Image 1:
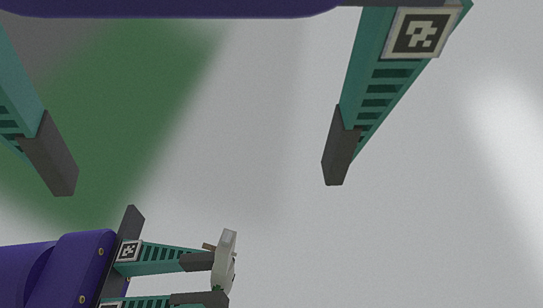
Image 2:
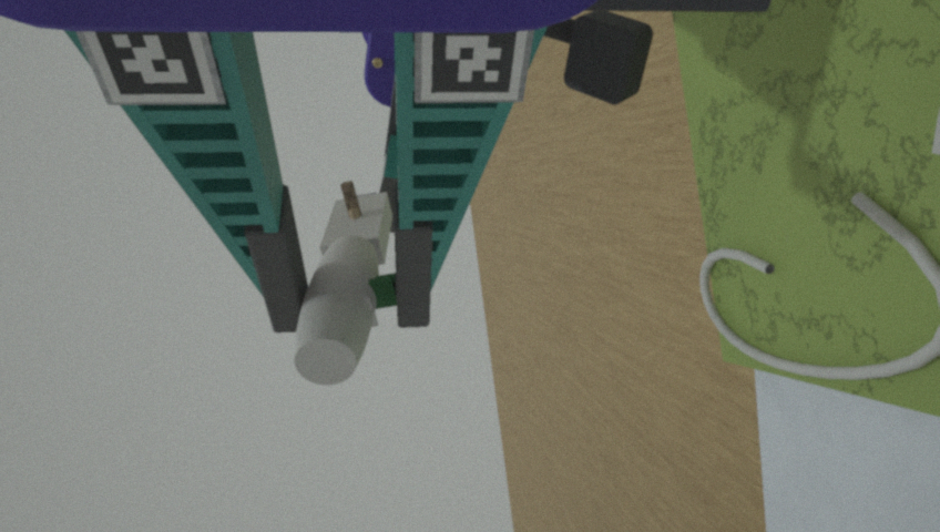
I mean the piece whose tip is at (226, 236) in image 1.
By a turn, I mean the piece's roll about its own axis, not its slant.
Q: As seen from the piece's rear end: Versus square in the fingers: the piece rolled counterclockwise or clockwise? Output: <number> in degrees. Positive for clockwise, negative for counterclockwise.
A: -11

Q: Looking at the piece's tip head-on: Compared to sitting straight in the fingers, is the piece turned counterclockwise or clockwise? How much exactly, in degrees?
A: 11° clockwise

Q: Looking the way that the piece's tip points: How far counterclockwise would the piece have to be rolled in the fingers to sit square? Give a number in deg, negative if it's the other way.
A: -11

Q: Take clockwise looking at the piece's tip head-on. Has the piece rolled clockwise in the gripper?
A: Yes
